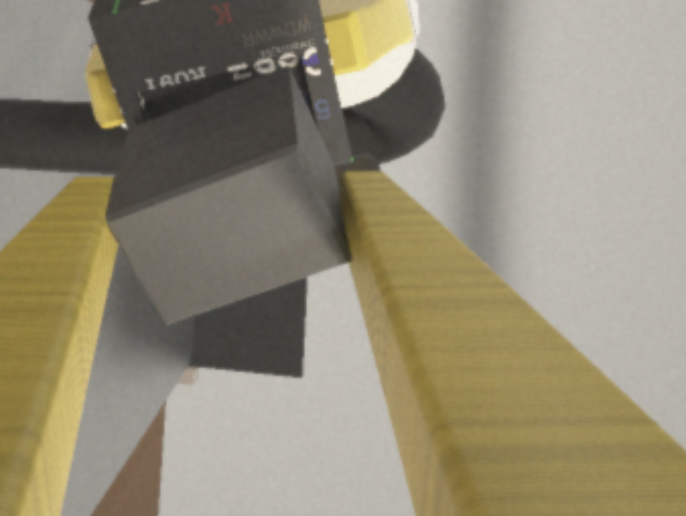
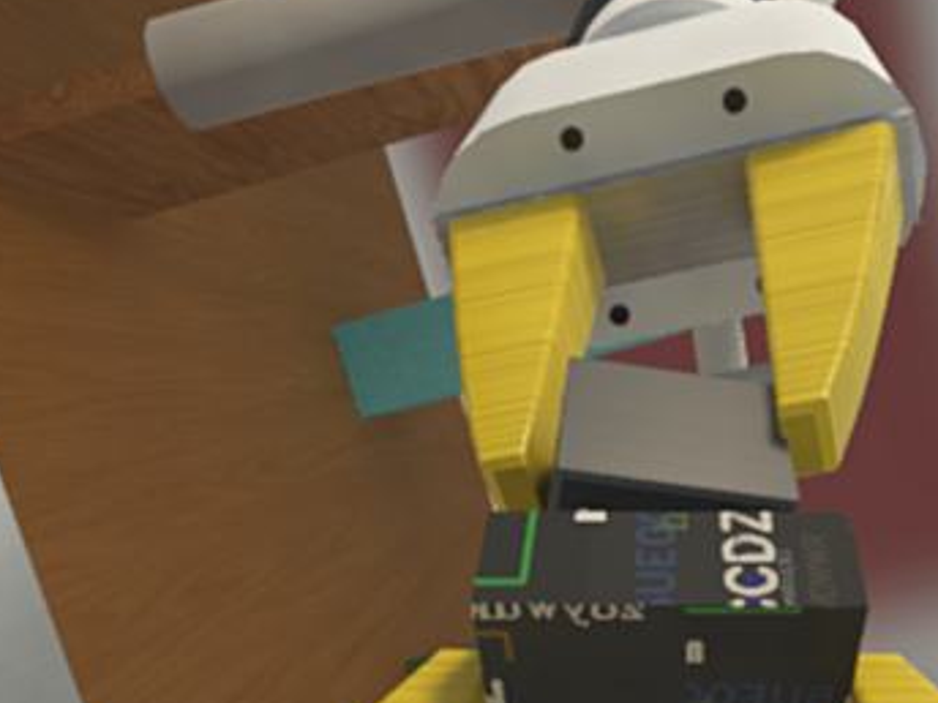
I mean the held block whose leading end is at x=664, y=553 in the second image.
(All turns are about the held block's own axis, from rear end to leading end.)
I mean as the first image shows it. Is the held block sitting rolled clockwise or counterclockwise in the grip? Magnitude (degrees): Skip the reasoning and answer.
23° counterclockwise
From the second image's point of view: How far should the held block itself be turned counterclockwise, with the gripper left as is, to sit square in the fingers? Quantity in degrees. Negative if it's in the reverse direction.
23
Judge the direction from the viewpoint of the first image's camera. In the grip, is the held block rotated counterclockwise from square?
yes
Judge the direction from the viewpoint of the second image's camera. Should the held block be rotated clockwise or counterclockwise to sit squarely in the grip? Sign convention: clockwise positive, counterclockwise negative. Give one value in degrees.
-23
